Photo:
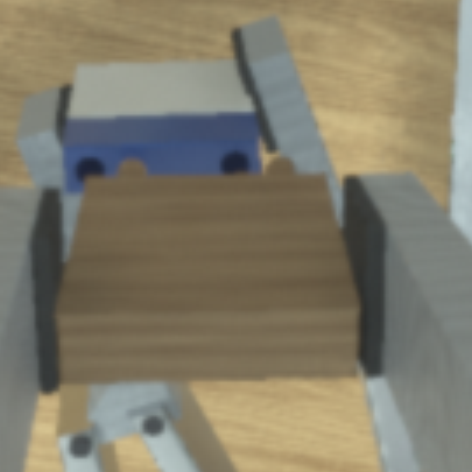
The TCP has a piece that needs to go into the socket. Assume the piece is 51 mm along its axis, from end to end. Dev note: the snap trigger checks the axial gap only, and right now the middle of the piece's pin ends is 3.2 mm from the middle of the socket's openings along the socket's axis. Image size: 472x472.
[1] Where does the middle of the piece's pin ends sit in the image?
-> (206, 169)
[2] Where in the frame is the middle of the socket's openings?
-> (163, 168)
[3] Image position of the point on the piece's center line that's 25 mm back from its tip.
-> (207, 243)
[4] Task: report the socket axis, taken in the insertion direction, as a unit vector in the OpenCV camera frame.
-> [-0.07, -0.34, 0.94]
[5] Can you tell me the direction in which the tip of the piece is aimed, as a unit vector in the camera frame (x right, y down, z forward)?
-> [-0.02, -0.35, 0.94]
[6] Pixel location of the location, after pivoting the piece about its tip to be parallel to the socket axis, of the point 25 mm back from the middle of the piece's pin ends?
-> (215, 242)
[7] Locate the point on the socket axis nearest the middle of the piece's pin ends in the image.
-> (163, 176)
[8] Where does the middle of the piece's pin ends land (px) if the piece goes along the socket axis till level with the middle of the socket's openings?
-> (205, 161)
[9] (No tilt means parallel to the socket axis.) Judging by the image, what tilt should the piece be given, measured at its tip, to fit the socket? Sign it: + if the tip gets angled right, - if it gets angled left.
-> -3°
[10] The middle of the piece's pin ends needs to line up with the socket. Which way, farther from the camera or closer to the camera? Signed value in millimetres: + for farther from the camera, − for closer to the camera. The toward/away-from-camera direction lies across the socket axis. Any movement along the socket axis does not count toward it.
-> 1
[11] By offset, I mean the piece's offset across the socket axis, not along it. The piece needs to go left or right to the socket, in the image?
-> Left
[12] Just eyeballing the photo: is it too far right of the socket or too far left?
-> It's too far right.
